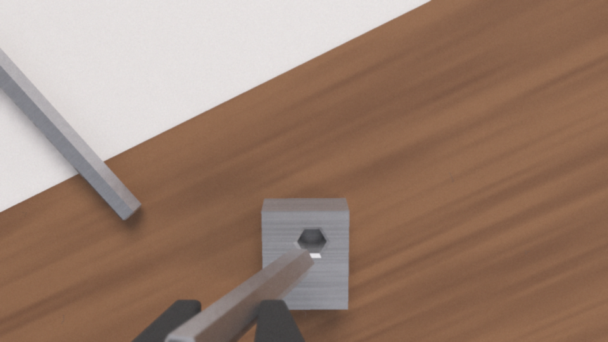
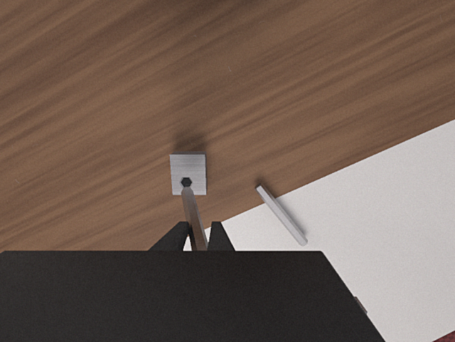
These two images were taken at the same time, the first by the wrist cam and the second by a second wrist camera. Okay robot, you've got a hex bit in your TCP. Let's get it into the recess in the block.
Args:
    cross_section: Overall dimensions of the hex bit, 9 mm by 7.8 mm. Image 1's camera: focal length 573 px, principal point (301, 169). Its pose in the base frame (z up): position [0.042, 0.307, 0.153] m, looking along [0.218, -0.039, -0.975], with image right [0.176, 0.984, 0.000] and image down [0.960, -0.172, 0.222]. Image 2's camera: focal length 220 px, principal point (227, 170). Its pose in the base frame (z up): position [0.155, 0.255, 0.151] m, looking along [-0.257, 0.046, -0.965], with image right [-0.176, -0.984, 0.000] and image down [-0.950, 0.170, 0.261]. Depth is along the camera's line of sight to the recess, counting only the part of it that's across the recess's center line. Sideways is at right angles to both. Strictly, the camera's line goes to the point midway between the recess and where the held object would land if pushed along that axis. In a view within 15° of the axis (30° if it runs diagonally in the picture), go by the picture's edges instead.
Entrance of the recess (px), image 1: (311, 242)
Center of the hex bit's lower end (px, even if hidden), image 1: (300, 261)
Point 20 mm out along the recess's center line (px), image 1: (313, 266)
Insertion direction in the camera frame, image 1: [0.00, -0.22, 0.98]
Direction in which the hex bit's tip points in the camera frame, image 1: [0.27, -0.07, 0.96]
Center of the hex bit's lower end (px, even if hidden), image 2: (186, 191)
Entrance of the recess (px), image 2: (186, 182)
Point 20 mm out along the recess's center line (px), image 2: (181, 191)
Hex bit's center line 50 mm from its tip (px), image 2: (197, 234)
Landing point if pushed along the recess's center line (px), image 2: (190, 183)
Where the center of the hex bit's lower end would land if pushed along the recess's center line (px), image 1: (300, 240)
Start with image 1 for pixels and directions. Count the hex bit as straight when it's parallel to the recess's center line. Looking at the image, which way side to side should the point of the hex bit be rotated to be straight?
Left
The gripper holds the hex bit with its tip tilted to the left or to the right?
The tip is tilted to the right.
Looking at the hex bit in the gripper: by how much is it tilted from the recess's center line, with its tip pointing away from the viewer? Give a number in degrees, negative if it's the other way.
8.9
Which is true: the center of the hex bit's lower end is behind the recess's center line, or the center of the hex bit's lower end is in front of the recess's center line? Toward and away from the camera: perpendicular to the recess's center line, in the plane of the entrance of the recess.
In front
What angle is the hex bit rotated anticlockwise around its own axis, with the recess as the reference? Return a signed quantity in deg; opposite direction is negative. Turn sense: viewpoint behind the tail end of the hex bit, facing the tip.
-0.4
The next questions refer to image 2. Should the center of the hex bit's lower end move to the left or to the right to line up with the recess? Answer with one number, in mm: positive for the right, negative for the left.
-3.6
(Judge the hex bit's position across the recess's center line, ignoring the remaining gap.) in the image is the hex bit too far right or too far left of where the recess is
too far right
